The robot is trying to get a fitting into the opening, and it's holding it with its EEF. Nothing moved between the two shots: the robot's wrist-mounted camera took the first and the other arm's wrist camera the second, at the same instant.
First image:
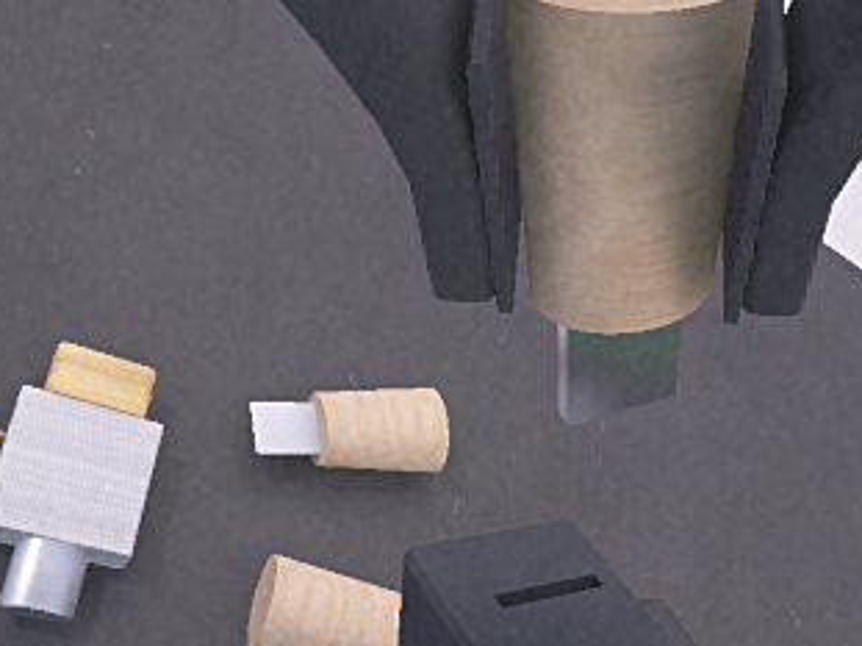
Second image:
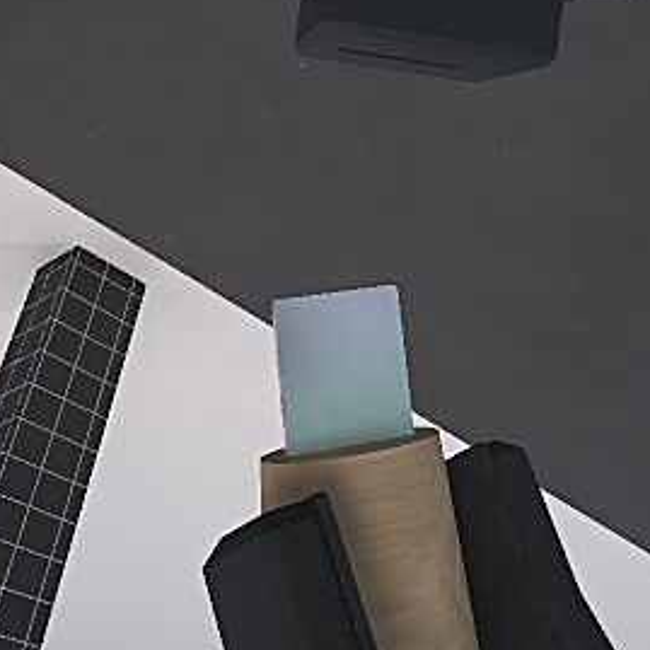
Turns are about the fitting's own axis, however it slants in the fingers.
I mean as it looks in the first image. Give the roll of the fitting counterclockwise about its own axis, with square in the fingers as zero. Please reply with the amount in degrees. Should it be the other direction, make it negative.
27
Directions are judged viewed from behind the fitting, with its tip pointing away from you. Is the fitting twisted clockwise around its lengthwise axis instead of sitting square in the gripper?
No
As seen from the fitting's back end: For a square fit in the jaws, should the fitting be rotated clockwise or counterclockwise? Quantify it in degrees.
27° clockwise
